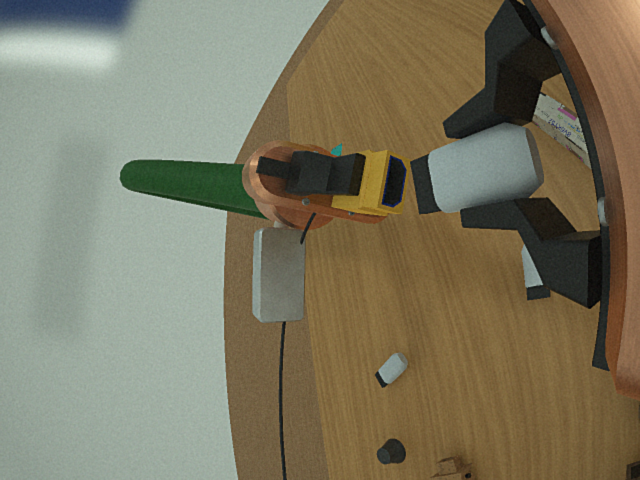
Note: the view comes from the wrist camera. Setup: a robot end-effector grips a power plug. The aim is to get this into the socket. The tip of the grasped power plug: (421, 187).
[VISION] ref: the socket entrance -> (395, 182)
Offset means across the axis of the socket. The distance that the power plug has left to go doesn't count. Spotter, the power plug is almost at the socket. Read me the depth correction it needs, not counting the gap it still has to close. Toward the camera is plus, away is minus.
-5 mm
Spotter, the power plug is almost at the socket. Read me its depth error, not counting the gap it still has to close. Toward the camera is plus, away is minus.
+5 mm
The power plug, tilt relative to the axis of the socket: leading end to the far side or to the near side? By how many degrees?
Near side, 4.4 degrees
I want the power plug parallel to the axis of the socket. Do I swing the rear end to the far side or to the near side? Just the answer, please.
Near side
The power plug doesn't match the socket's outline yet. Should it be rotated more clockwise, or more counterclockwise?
It should be rotated more clockwise.
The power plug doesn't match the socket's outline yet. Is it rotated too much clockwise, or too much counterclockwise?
It's rotated too much counterclockwise.
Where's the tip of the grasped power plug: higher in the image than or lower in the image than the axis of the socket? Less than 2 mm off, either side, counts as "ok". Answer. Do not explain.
Lower
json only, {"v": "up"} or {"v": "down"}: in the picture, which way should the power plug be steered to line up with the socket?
{"v": "up"}
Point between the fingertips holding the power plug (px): (475, 172)
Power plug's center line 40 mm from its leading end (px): (515, 160)
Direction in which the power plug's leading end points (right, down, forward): [-0.45, 0.07, 0.89]
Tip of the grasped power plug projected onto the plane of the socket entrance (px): (387, 188)
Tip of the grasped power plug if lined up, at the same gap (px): (429, 181)
